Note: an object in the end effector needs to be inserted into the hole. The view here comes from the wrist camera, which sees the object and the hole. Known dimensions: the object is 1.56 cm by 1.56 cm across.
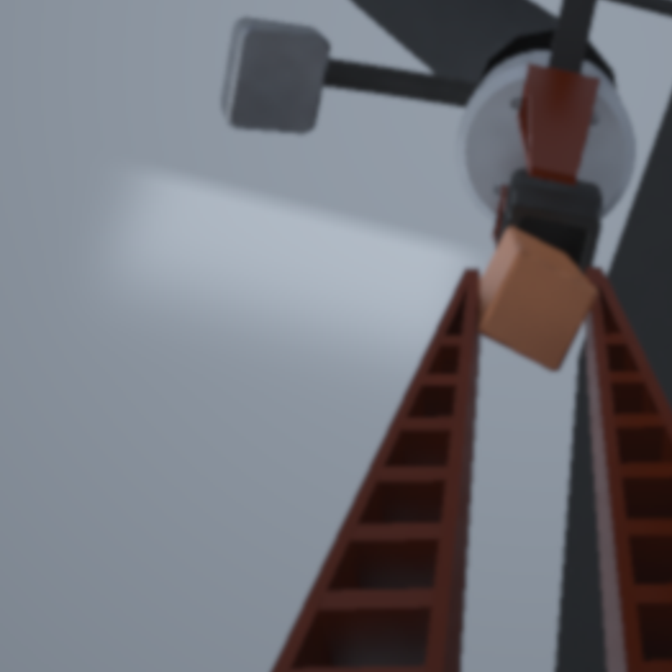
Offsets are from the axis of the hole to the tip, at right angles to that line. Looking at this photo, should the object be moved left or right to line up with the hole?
It should be moved right.

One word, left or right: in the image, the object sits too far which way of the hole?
left

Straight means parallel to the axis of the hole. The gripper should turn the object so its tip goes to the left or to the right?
So the tip goes to the right.

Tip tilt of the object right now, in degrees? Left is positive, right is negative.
+5°

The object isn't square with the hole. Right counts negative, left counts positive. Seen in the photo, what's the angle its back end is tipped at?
-5°

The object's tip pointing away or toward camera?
away

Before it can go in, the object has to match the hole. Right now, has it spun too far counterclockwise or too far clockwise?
clockwise

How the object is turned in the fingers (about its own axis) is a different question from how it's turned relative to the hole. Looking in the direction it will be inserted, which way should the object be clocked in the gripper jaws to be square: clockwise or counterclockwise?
Counterclockwise

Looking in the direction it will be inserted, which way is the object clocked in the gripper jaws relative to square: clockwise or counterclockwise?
Clockwise

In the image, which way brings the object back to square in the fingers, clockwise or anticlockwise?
anticlockwise

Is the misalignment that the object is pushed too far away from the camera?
No
